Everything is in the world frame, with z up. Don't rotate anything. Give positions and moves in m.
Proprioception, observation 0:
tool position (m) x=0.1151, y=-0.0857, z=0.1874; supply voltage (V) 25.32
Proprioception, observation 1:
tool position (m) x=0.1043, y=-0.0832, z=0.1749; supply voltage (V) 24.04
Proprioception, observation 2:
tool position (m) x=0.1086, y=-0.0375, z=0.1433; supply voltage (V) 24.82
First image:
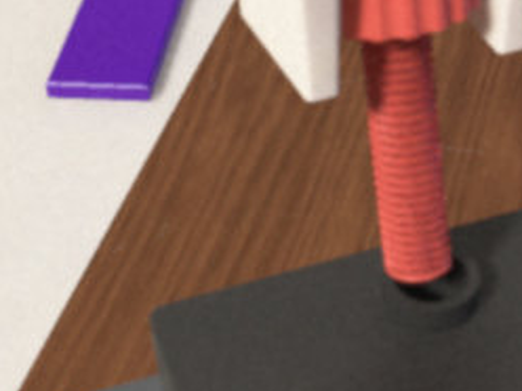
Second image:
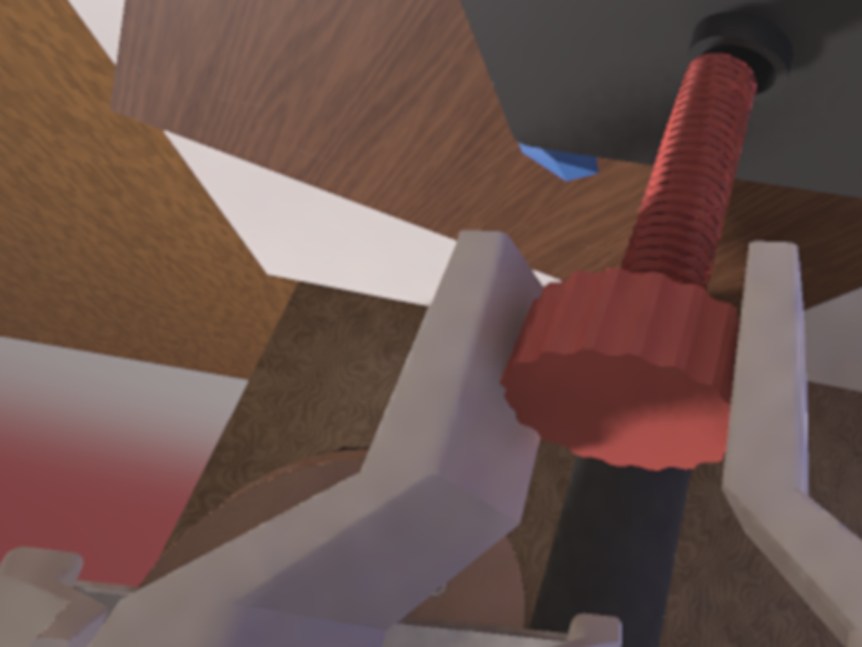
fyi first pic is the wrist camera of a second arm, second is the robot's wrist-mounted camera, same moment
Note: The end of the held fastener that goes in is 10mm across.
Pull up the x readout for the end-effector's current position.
0.1086 m
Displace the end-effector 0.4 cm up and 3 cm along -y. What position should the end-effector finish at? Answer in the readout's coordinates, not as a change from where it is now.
x=0.1086, y=-0.0675, z=0.1473
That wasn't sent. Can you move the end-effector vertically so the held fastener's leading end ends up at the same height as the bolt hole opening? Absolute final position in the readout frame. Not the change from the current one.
x=0.1086, y=-0.0375, z=0.1409
